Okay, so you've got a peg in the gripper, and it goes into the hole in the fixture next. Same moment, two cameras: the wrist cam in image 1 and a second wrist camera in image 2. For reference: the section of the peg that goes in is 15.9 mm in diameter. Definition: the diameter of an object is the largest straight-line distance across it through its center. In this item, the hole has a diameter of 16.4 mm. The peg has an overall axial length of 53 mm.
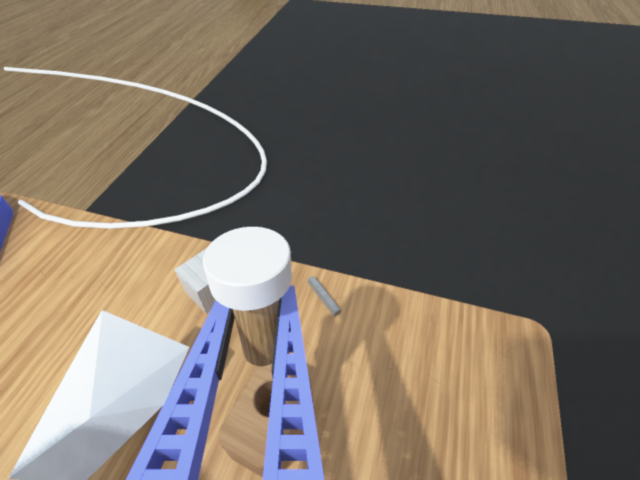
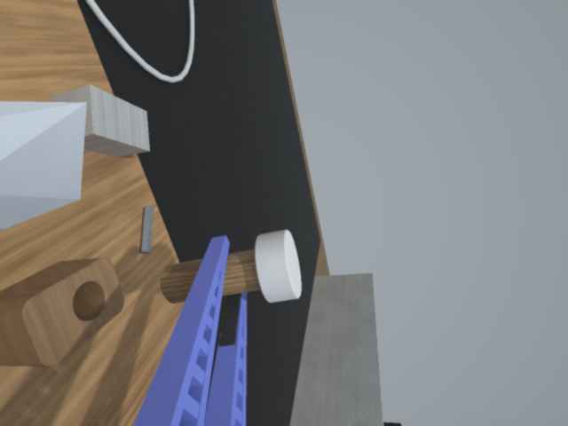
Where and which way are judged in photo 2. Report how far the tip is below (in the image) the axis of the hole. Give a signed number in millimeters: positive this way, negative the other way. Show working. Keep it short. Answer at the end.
Tip at [168, 284], hole at [90, 300]
Gap along the axis ≈ 35.7 mm
Pushed straight in, it lands at [98, 288]
Its miss has a component of 12.1 px up in the image
Scale that way ≈ 2.38 px/mm
Offset = 12.1 / 2.38 = 5.1 mm
So: -5.1

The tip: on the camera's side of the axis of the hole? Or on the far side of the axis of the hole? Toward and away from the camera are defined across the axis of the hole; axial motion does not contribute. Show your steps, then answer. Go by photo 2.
Photo 2: tip at [168, 284], hole at [90, 300]
Photo 1: tip at [263, 350], hole at [272, 397]
Let g be the gap along the axis, d the offset away from photo 2's camera, and s the offset downward in photo 2
s ≈ -5.1 mm
In photo 2 it looks 27.3 mm out along the axis: 0.7 g + 0.72 d + 0.02 s = 27.3
In photo 1 it looks 1.9 mm across the axis (right is positive): 0.96 d + 0.27 s = 1.9
Solving: g = 35.6 mm, d = 3.4 mm
So: far side

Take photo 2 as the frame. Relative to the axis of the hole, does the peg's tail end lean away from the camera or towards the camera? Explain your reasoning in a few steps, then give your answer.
If it were straight, the peg would be seen about 55° from end-on
It's seen about 60° from end-on
Its tail end leans 60 - 55 = 5° away from the camera, so its tip points towards the camera
So: away

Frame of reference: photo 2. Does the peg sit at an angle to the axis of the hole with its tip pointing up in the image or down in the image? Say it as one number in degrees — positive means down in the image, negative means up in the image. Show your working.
Tip at [168, 284]
50 mm back along its center line: [287, 264]
If it were straight, that would be at [285, 277]
The difference has a component of 13.9 px up in the image
At about 2.68 px/mm, that's 13.9 / 2.68 = 5.2 mm
Its tail end leans asin(5.2 / 50) = 6° that way, so its tip points down in the image
So: +6
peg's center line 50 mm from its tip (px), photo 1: [248, 259]
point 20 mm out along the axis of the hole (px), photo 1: [267, 381]
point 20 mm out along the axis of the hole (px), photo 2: [130, 299]
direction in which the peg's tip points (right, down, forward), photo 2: [-0.97, 0.19, 0.16]
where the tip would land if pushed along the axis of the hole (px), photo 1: [272, 384]

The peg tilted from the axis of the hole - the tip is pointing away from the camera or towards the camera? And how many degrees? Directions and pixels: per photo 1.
towards, 7°

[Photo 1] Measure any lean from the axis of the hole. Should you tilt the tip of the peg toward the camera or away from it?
away

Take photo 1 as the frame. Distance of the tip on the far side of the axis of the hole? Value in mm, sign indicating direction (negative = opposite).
+5.8
